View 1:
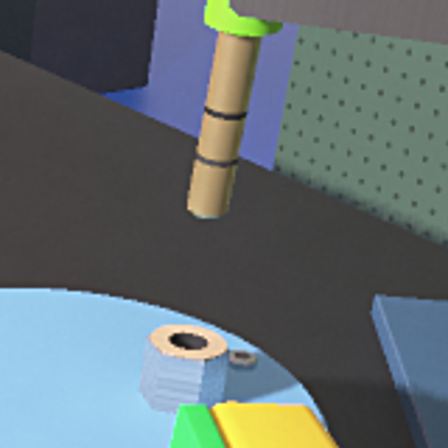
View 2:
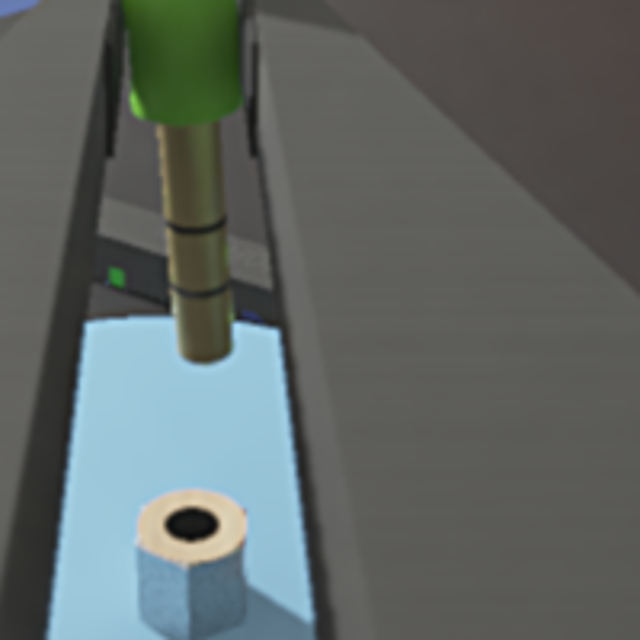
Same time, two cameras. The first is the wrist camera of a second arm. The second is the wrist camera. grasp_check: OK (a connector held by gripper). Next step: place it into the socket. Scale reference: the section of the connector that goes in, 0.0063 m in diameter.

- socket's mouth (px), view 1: [188, 341]
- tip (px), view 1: [206, 213]
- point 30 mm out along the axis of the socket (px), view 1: [216, 166]
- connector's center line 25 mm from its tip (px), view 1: [236, 57]
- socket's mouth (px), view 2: [192, 524]
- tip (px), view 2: [206, 355]
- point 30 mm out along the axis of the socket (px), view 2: [185, 289]
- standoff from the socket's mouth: 21.6 mm
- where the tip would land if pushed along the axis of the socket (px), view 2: [209, 521]
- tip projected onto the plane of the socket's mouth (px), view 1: [186, 335]

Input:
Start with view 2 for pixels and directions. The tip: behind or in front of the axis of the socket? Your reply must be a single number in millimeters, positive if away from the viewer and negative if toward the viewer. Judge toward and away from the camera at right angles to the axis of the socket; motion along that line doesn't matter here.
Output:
+0.4

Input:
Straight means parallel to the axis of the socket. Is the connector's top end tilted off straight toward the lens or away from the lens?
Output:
Toward the lens, 2 degrees.

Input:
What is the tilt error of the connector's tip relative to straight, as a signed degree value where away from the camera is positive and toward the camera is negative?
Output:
+2°

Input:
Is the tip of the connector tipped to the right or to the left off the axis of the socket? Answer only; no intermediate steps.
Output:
right

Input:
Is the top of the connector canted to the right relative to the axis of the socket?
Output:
no
